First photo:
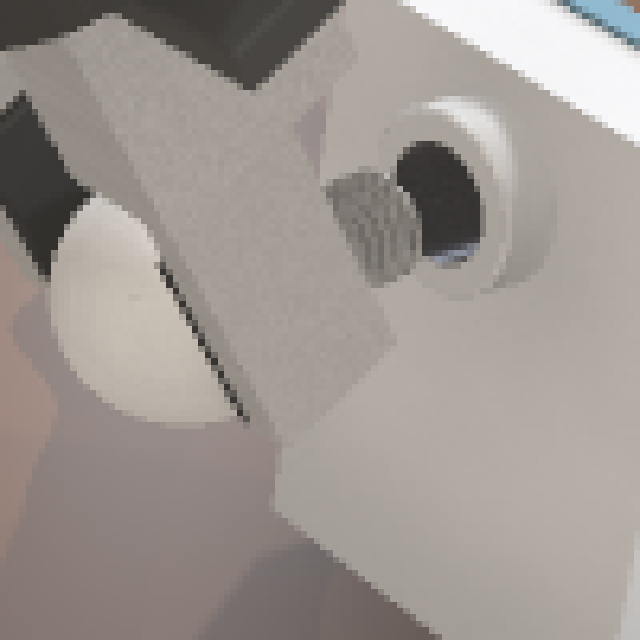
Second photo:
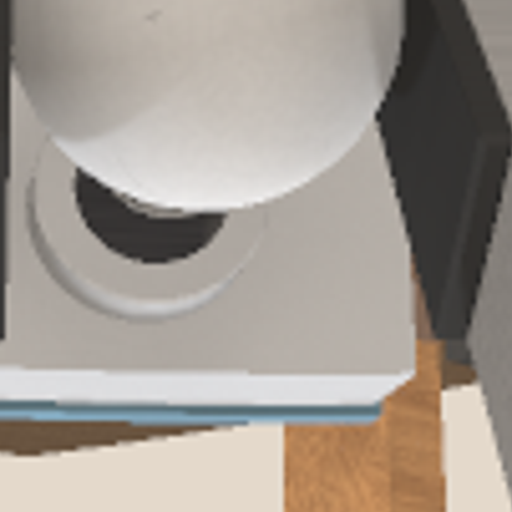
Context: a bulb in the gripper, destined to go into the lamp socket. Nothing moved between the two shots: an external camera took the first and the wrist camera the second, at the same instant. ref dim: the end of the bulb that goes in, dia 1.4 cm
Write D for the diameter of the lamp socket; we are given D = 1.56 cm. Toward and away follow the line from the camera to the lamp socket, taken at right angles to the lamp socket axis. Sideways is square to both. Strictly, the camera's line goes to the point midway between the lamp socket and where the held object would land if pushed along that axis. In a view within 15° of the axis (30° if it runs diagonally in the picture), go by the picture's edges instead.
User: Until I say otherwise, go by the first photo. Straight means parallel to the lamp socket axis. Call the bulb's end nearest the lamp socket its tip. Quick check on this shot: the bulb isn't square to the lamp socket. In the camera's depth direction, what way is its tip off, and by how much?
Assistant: Away from the camera, 2.9°
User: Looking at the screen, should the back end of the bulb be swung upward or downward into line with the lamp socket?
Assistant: upward
